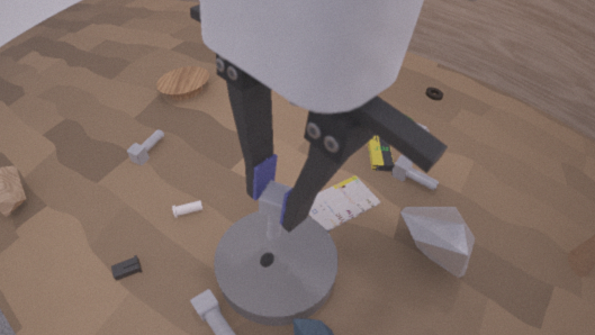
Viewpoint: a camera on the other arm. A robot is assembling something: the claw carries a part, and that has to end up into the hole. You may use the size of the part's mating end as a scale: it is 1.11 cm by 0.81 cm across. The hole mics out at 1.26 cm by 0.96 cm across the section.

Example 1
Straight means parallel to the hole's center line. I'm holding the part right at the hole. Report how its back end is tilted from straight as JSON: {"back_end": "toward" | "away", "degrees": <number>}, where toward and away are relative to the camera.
{"back_end": "toward", "degrees": 2}

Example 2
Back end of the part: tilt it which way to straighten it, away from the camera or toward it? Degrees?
Away from the camera, 2°

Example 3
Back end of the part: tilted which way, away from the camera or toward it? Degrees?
Toward the camera, 2°

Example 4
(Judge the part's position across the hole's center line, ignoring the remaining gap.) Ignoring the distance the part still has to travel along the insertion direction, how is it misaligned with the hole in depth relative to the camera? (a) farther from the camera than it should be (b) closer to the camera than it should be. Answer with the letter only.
a

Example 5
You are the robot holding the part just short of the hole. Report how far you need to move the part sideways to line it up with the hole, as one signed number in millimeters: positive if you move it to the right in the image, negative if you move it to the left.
-5.7 mm

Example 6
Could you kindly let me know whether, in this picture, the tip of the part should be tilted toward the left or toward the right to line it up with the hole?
The tip should be tilted toward the right.

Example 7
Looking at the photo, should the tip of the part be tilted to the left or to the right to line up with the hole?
To the right.

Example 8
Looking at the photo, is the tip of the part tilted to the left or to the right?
To the left.

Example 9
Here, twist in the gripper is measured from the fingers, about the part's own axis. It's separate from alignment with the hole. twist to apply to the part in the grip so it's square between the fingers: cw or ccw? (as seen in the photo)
cw
